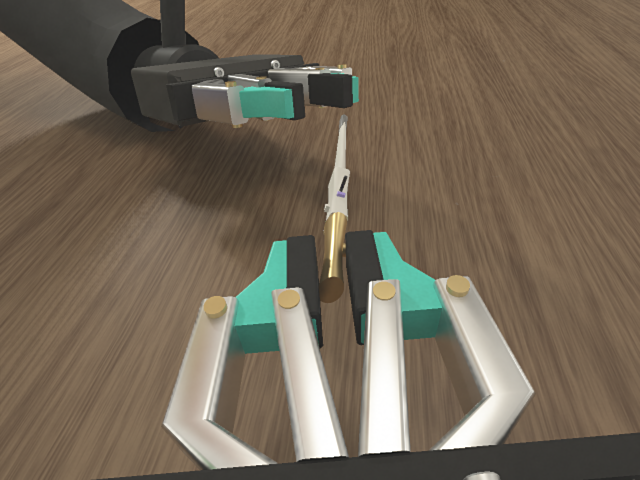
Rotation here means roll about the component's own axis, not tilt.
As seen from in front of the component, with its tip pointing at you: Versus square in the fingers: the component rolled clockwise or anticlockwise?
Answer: anticlockwise
